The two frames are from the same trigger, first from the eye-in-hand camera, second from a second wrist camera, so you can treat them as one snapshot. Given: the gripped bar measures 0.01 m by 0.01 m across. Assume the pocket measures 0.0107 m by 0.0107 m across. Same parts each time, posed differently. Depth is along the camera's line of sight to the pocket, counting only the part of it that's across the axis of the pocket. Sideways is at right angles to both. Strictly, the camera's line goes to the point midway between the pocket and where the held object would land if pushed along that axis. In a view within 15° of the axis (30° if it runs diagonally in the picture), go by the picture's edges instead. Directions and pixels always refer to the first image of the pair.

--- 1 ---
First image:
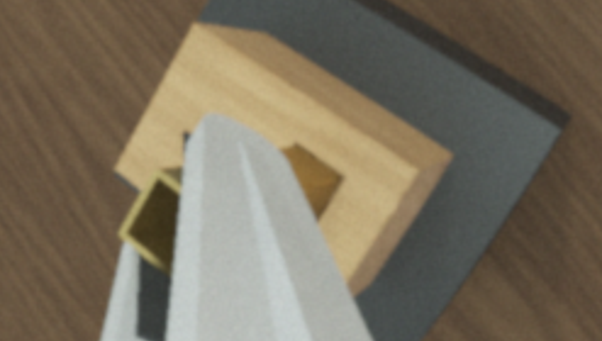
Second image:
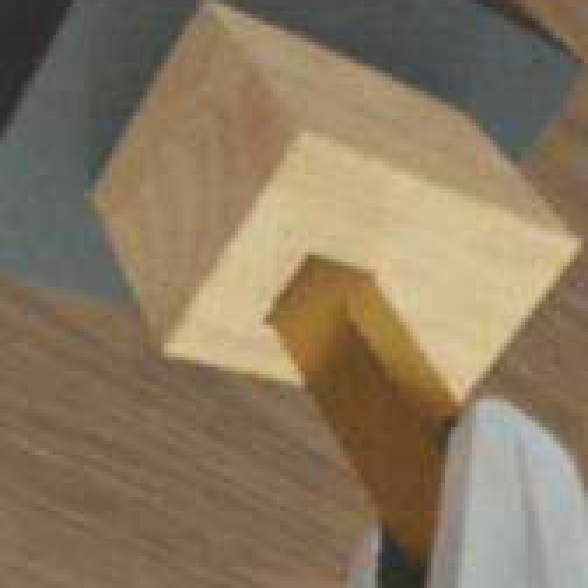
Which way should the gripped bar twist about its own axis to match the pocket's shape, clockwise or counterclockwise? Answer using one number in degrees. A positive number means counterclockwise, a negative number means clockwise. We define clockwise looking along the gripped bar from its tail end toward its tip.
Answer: 0

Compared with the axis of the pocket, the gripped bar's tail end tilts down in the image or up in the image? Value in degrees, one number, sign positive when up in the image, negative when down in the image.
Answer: 0

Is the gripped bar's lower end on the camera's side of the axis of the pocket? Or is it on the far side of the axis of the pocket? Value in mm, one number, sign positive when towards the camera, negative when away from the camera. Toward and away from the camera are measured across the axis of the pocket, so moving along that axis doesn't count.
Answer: 0
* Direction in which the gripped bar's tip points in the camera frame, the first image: [0.51, 0.02, 0.86]
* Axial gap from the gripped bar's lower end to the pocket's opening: 0 mm

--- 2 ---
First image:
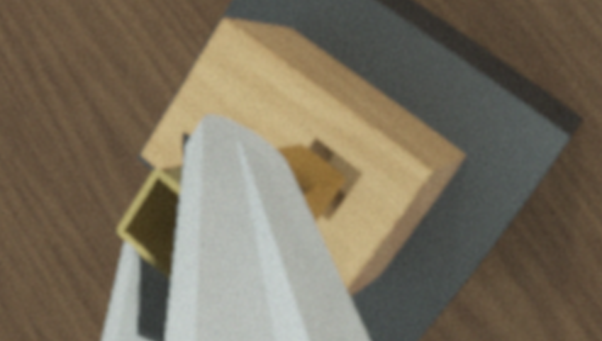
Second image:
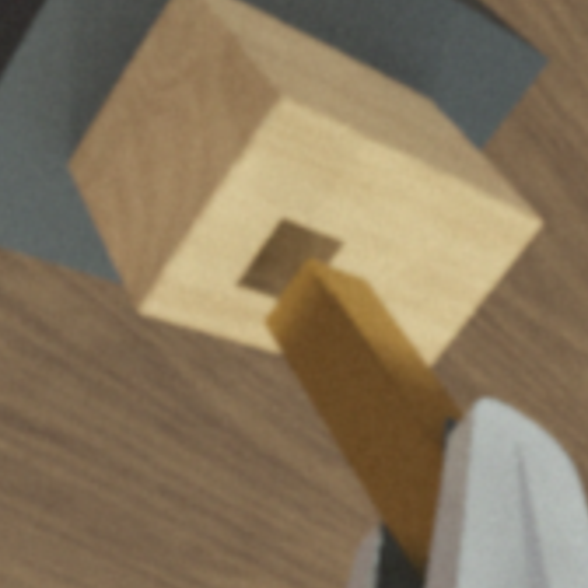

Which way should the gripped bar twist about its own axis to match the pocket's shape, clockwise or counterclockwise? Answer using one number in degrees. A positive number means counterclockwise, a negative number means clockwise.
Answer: 0

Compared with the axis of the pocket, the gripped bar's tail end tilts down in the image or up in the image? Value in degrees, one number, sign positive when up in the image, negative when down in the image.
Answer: 0

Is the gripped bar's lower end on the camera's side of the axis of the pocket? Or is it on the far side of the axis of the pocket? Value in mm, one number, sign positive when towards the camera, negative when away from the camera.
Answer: 0
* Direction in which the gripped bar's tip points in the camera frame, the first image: [0.53, 0.01, 0.85]
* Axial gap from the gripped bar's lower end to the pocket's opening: 8 mm

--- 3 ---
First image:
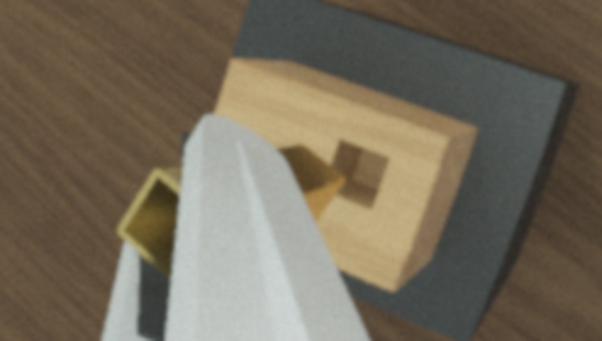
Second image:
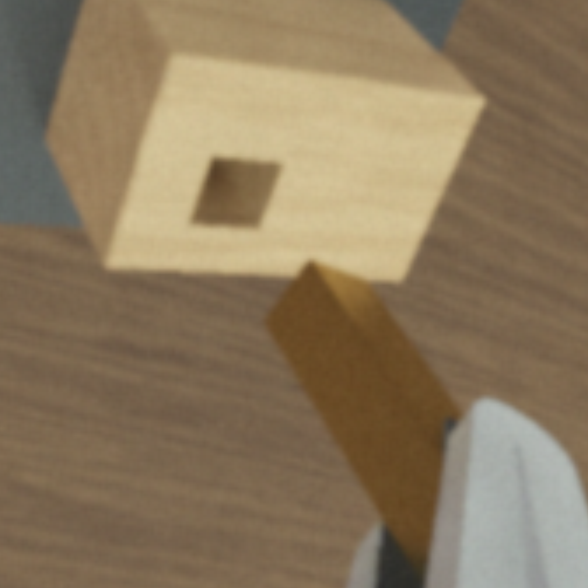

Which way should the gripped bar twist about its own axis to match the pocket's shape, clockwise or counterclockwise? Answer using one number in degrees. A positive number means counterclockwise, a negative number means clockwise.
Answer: +16

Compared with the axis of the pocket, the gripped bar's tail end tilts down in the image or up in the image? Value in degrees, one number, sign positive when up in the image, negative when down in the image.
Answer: 0

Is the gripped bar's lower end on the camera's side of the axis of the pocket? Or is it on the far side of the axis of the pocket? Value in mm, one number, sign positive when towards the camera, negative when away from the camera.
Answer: -1
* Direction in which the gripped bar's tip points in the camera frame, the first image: [0.53, 0.01, 0.85]
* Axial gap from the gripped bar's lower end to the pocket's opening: 23 mm

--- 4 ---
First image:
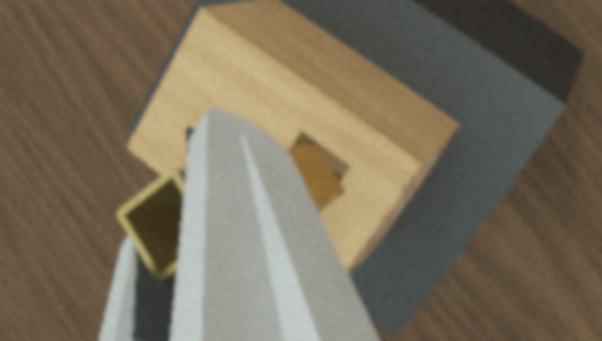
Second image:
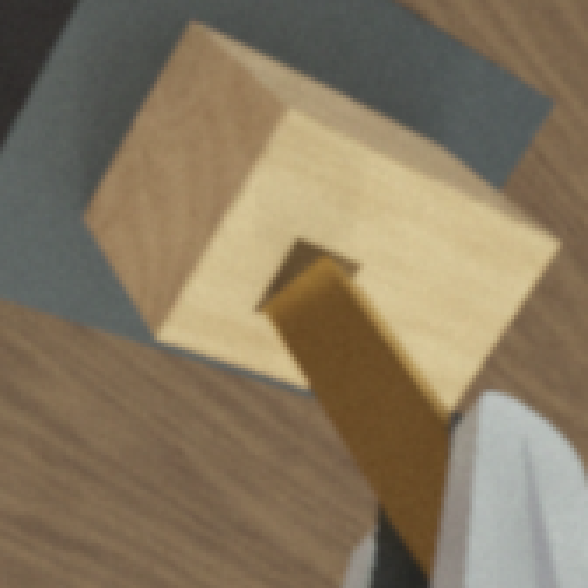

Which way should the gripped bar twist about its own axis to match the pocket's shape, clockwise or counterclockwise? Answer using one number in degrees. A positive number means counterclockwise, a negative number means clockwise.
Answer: +18

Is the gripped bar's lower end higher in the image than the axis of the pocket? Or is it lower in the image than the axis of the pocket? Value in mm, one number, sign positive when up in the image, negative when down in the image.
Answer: -1
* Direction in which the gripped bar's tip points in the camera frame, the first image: [0.53, 0.01, 0.85]
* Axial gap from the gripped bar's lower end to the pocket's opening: 5 mm

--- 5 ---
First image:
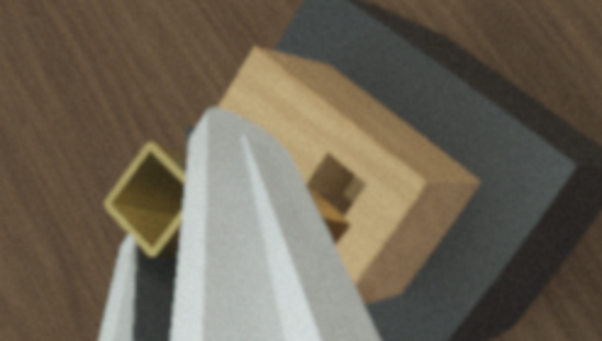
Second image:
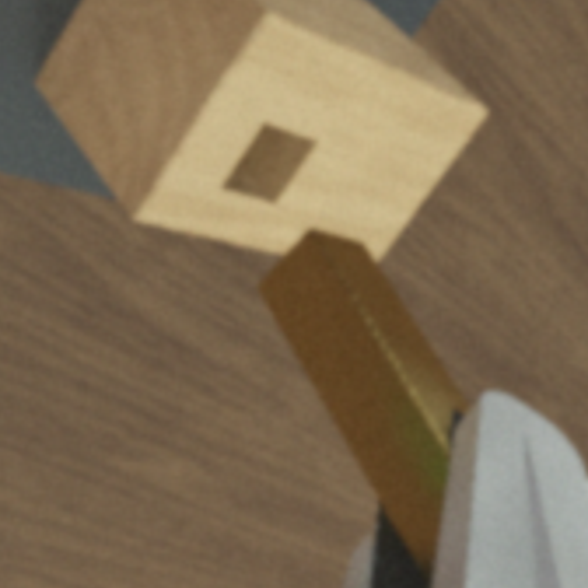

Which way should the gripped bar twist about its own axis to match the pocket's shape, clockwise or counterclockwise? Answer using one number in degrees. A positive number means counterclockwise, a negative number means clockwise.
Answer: +1

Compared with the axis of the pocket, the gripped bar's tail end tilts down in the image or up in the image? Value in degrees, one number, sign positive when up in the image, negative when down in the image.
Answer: +6

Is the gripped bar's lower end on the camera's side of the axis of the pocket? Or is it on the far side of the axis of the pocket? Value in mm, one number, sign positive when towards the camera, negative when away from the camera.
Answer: +8
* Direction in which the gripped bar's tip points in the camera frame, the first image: [0.58, 0.23, 0.78]
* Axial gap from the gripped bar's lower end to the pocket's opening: 24 mm

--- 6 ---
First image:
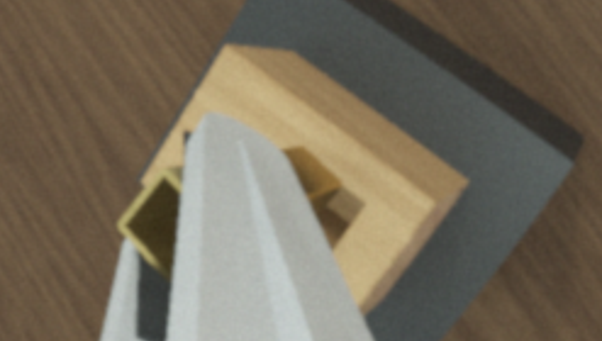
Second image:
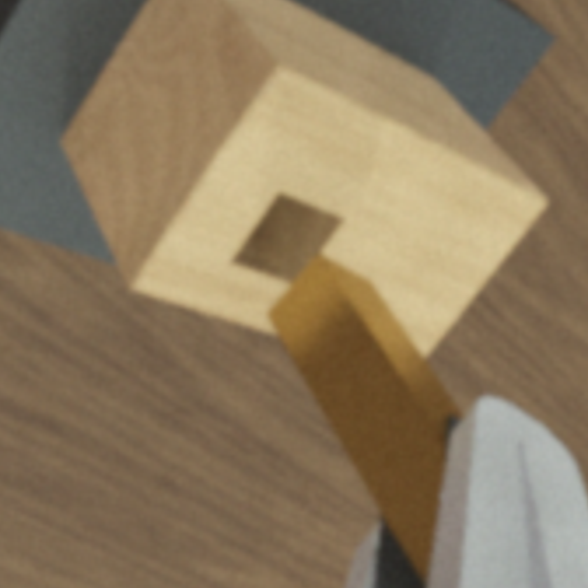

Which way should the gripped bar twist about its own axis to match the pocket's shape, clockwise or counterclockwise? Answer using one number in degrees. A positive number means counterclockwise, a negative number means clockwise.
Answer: +6

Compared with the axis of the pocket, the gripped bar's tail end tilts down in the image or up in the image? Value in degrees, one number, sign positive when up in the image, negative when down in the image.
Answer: 0
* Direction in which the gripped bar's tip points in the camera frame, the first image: [0.52, 0.02, 0.86]
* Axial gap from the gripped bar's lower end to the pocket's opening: 6 mm
